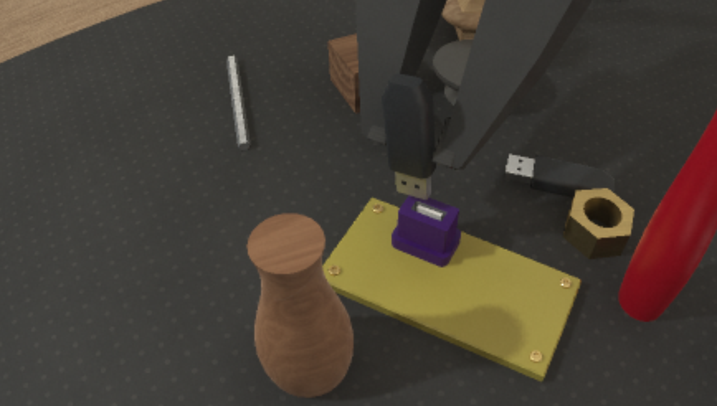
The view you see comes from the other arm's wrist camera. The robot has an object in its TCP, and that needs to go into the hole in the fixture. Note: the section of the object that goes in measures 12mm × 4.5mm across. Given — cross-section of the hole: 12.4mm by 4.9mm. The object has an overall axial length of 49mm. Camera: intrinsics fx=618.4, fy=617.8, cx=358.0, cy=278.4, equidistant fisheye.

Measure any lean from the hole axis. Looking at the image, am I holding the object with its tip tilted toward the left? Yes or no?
No
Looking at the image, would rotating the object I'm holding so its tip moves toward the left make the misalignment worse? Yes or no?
No
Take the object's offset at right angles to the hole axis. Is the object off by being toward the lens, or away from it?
Away from the lens, 3.8 mm.
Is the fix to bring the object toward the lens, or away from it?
Toward the lens, 3.8 mm.
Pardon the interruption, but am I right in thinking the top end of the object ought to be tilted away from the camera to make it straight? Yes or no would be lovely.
No
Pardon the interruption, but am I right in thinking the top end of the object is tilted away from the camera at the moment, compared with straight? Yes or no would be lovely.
Yes
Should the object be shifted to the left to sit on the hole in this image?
No
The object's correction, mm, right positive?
5.8 mm
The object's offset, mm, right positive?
-5.8 mm
